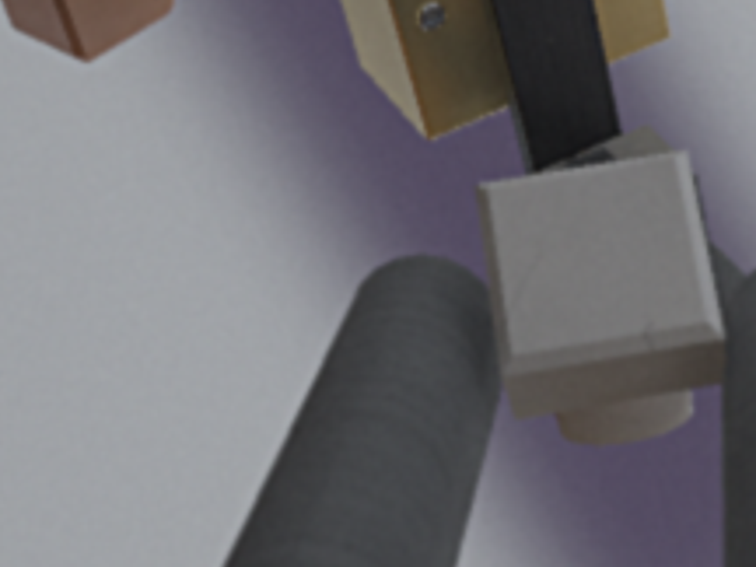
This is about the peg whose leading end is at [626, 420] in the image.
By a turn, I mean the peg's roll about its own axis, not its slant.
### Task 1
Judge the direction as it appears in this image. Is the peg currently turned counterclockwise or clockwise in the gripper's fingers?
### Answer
counterclockwise
